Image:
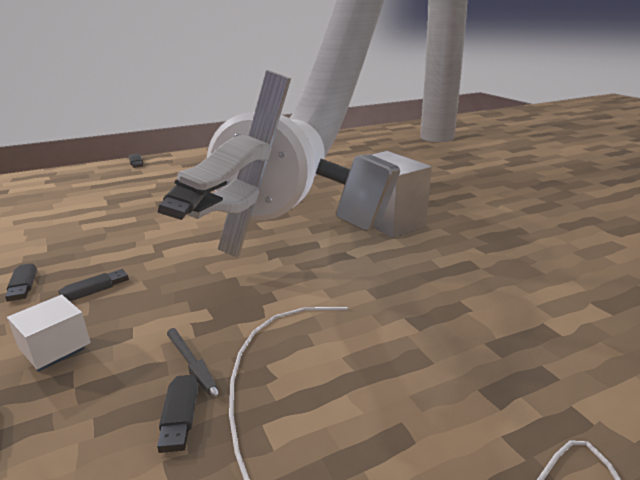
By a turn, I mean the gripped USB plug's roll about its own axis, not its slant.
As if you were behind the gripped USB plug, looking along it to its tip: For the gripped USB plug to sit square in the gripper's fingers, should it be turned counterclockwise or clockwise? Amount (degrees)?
0 degrees
